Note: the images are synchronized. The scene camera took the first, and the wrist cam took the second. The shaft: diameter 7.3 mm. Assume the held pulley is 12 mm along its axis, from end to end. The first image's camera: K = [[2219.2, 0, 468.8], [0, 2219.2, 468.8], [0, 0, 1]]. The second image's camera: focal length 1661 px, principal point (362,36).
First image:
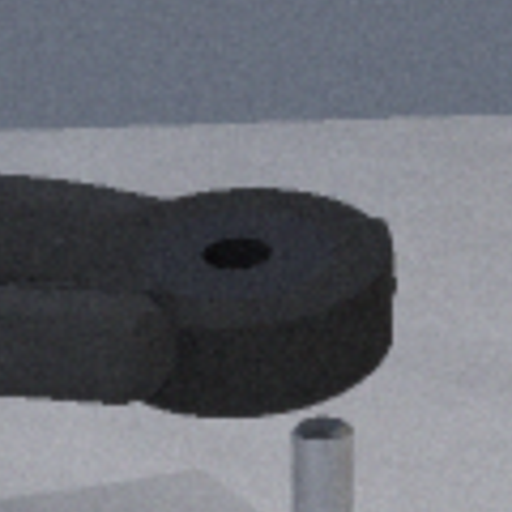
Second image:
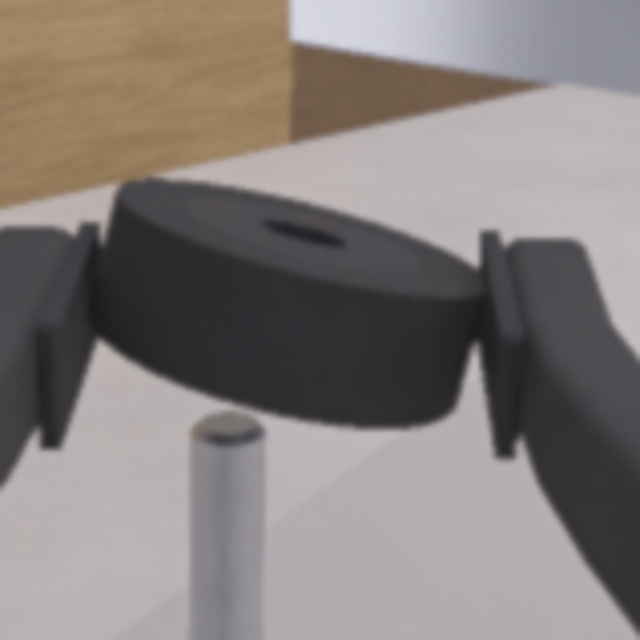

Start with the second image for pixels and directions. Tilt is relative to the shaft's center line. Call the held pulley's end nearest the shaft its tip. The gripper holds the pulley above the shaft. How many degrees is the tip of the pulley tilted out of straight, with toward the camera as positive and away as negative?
+4.9°
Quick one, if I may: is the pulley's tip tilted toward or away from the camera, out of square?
Toward
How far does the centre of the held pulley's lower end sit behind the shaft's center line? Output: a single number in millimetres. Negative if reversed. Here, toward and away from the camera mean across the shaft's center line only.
-8
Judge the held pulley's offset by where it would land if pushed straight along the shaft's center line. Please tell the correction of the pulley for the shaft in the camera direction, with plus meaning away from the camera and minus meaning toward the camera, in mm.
+8 mm
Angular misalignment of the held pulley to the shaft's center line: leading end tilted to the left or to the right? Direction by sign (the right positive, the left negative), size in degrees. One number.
-13.5
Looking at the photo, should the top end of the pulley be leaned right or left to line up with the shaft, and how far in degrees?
Left, 13.5°
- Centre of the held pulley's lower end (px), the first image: (244,345)
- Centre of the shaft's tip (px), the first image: (322,423)
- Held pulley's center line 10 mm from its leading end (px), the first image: (238,268)
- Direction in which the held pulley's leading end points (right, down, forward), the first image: [0.02, 0.84, 0.54]
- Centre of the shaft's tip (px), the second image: (228,422)
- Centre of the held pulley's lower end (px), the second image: (271,360)
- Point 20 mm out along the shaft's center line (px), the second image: (231,218)
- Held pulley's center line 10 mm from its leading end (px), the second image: (299,253)
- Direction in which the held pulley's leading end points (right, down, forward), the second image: [-0.25, 0.97, 0.06]
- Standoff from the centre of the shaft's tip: 9 mm
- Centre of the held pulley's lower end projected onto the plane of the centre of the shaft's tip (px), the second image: (269,457)
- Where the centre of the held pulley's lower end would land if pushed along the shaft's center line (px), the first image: (245,421)
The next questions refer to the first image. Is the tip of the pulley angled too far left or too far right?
Too far right
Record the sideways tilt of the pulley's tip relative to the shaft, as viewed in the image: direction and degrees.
Right, 3.1°
